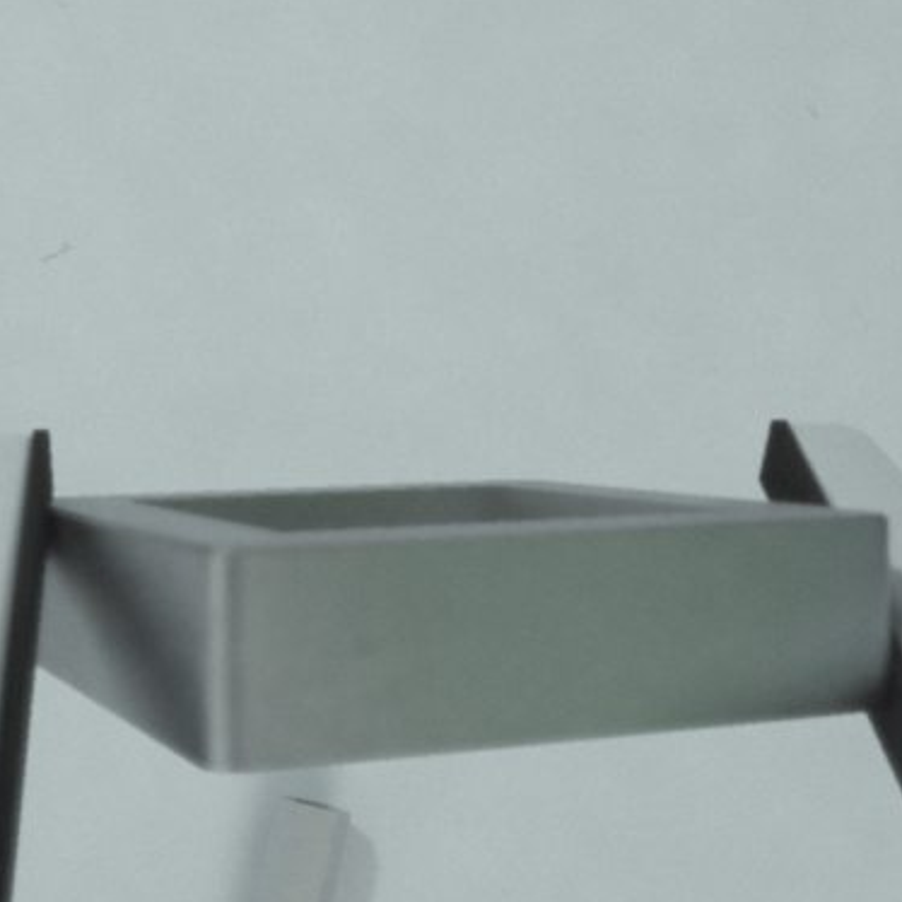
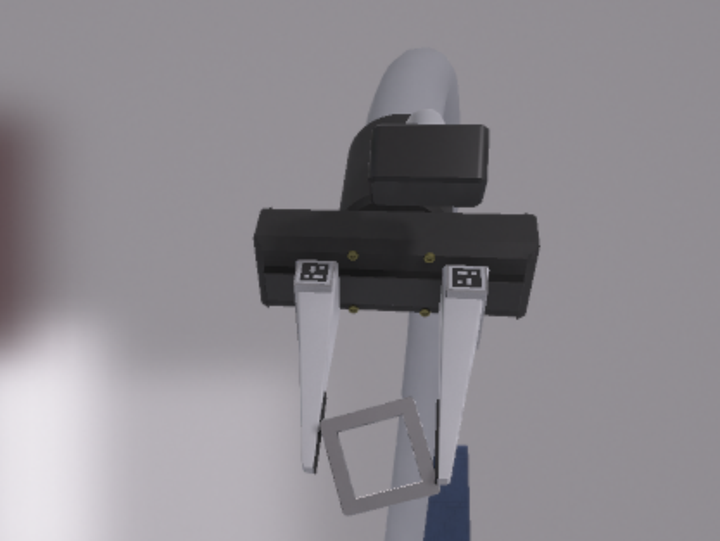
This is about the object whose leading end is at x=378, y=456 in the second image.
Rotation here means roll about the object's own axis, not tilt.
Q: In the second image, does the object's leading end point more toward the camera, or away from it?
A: Toward
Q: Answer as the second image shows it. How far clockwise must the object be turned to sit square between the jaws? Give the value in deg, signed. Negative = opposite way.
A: +19
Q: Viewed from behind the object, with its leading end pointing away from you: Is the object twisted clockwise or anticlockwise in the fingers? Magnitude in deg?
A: Clockwise, 19°
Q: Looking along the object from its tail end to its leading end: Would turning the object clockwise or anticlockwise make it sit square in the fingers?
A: Anticlockwise
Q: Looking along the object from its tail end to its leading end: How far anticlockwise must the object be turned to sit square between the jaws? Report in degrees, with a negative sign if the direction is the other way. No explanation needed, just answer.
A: +19
